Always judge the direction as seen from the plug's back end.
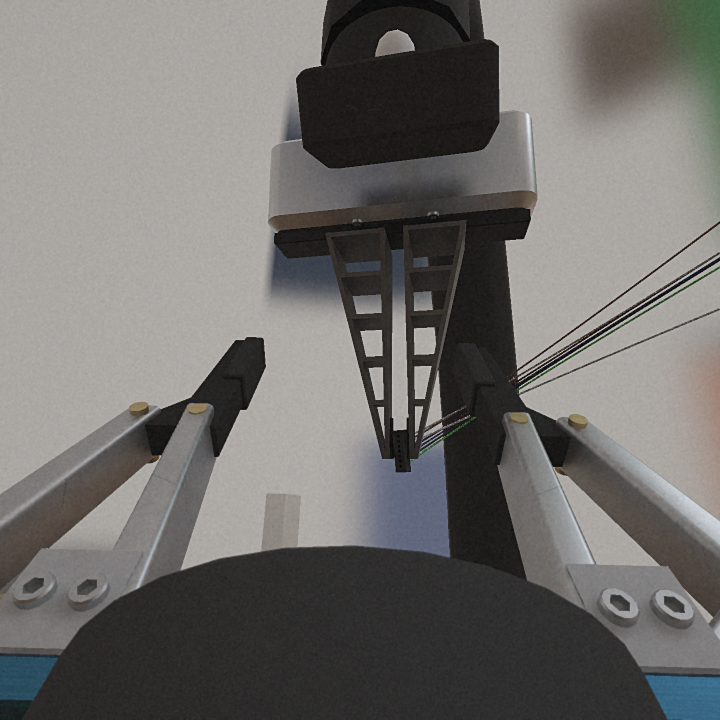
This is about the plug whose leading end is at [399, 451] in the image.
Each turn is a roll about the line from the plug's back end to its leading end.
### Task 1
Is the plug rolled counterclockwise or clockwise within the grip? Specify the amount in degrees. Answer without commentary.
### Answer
4° clockwise
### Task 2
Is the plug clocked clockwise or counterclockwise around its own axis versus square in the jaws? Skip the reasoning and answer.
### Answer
clockwise
